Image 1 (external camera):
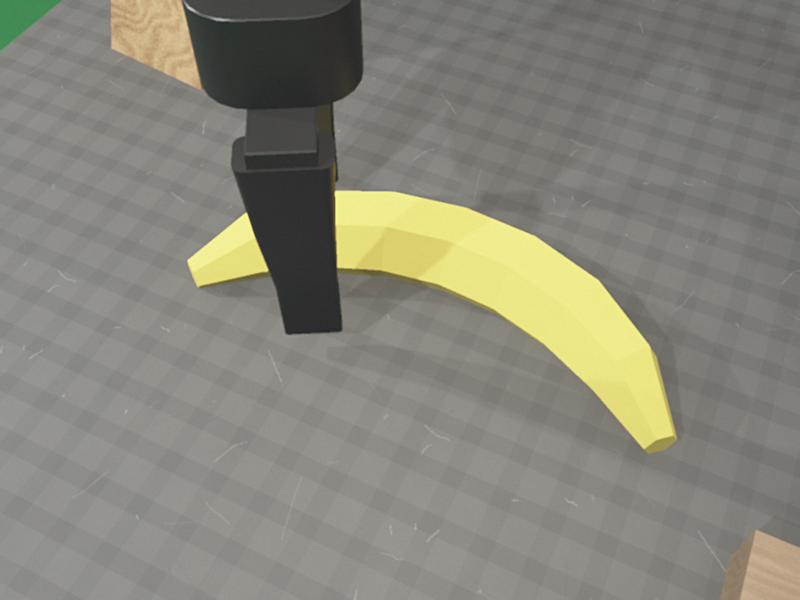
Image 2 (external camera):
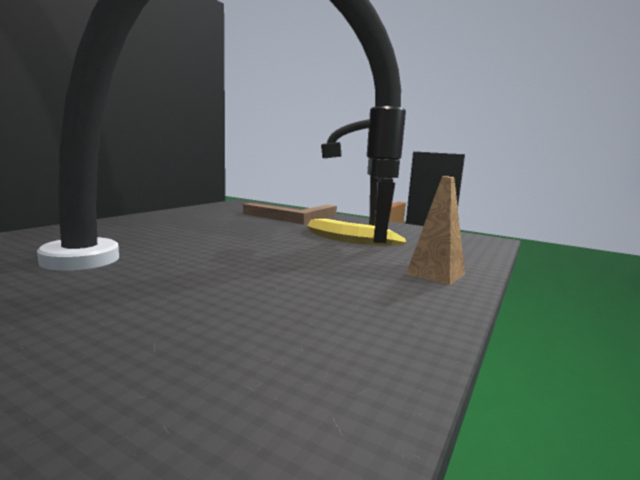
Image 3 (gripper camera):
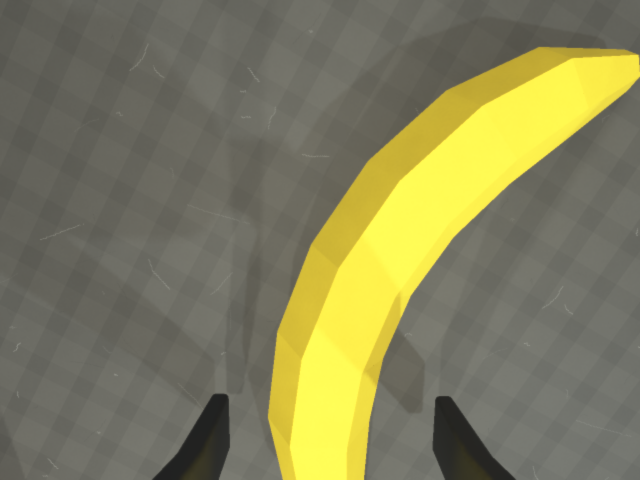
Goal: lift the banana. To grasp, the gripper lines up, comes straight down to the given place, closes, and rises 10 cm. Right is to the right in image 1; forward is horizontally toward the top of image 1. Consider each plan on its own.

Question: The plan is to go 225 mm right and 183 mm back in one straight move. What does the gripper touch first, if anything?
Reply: The banana

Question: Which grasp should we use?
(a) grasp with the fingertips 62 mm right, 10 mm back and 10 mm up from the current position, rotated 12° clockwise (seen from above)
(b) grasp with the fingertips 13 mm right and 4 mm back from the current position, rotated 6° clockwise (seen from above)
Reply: (b)

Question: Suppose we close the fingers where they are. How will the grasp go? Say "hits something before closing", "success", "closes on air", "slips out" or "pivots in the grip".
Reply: success

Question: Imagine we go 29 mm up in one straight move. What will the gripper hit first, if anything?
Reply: Nothing

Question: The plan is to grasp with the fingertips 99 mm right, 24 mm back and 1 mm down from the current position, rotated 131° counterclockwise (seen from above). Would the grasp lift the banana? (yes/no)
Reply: yes

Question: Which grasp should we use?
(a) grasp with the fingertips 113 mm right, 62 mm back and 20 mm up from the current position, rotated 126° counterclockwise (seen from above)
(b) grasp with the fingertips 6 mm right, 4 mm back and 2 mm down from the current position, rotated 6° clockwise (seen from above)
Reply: (b)
